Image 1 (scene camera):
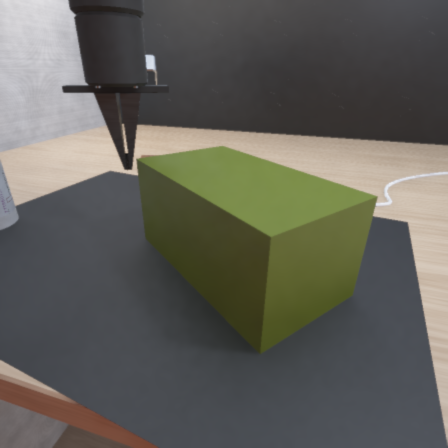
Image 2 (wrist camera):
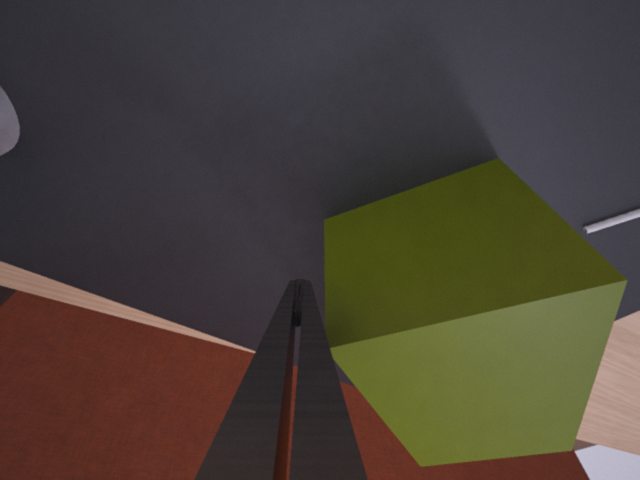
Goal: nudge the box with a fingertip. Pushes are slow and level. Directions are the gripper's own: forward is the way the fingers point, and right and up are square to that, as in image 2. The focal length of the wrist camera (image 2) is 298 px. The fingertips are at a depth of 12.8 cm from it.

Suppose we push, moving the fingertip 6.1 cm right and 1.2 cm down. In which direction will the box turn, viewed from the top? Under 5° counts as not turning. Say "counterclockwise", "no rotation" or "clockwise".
clockwise
